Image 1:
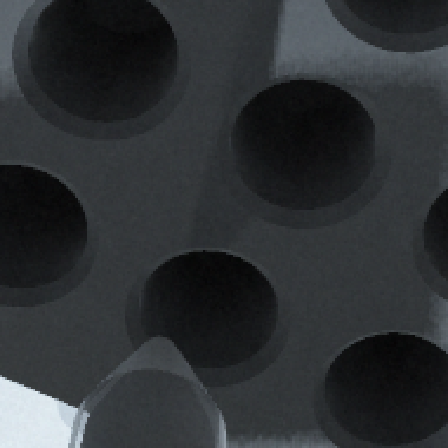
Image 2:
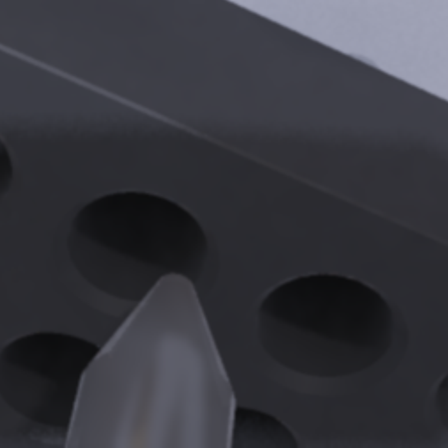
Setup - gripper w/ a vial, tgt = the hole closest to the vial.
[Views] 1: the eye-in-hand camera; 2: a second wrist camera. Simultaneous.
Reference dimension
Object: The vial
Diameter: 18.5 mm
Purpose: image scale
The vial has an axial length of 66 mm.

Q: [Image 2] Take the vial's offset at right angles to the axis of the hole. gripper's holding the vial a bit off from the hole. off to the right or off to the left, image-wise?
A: to the right
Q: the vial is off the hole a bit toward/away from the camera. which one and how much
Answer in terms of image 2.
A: toward, 1.7 mm
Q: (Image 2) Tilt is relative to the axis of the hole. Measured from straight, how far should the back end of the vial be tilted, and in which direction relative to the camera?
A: 5°, toward the camera
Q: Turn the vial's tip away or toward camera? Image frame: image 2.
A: away
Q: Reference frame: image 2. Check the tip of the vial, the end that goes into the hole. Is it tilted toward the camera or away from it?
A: Toward the camera
